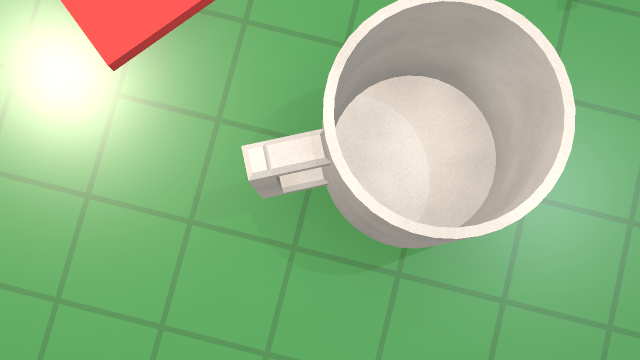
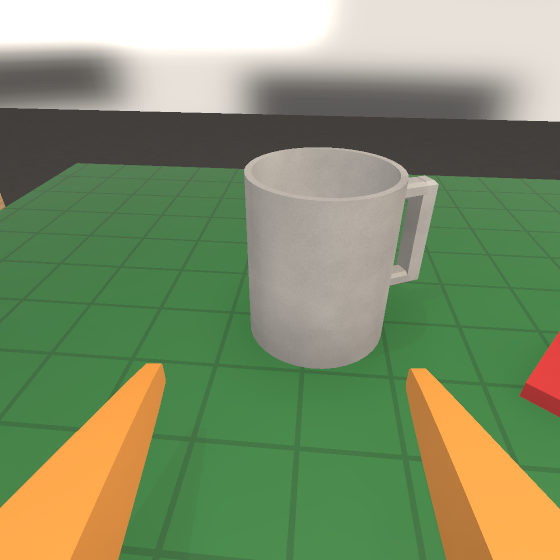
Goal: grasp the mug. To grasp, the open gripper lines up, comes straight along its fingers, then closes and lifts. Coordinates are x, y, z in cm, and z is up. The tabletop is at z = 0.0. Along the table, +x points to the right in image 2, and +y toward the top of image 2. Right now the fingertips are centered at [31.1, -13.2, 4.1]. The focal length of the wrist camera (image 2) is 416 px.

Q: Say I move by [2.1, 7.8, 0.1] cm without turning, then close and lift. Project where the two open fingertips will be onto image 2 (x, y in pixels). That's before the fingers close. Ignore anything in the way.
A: [233, 268] and [408, 271]

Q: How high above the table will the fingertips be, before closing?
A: 4.2 cm

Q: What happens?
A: It's held firmly, and lifts cleanly.

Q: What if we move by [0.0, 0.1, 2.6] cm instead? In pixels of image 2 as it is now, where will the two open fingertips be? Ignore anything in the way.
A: [154, 319] and [419, 324]

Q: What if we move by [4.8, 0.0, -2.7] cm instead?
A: [282, 417] and [507, 421]
